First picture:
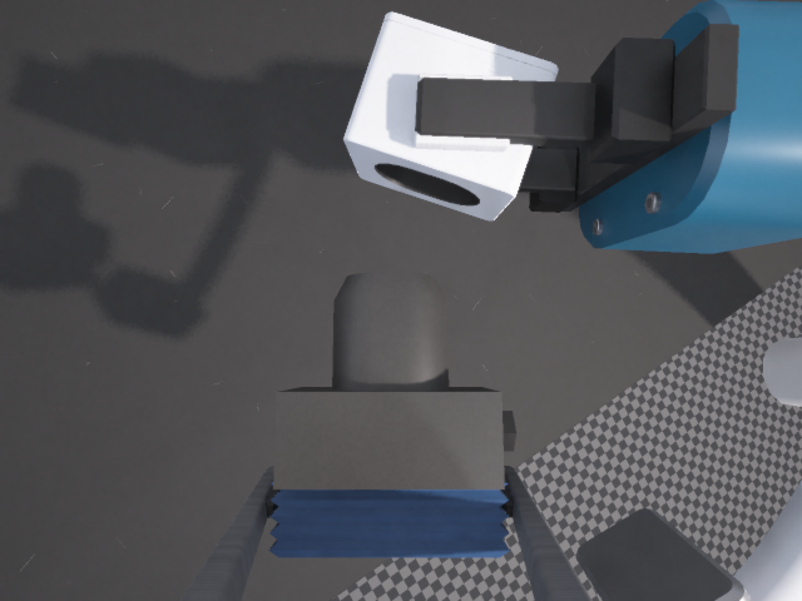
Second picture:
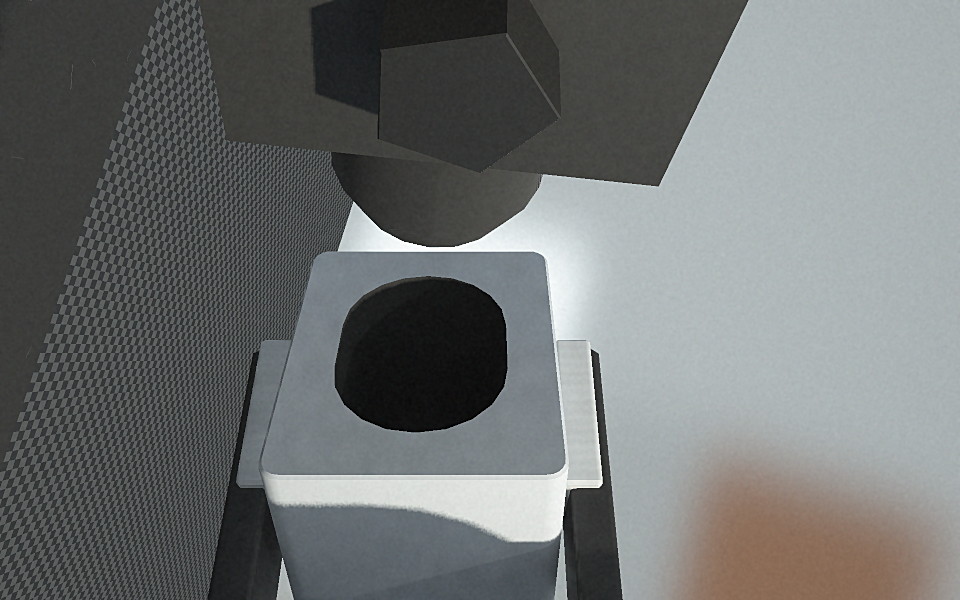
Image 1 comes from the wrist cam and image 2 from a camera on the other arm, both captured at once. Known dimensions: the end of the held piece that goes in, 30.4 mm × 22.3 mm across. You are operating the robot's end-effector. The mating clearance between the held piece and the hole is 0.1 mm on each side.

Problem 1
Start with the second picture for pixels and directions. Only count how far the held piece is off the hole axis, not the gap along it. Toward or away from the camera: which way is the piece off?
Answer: Away from the camera

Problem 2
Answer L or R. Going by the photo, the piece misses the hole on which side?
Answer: R

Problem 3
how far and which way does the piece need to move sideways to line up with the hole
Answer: 3 mm left

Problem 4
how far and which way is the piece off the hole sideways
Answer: 3 mm right

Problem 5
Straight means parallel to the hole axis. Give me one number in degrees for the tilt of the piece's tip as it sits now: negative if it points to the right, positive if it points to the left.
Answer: +6°

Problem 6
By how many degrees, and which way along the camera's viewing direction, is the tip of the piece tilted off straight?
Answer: 19° away from the camera

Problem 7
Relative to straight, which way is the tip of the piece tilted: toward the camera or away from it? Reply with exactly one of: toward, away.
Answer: away

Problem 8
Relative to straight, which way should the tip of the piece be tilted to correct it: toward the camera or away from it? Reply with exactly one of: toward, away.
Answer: toward
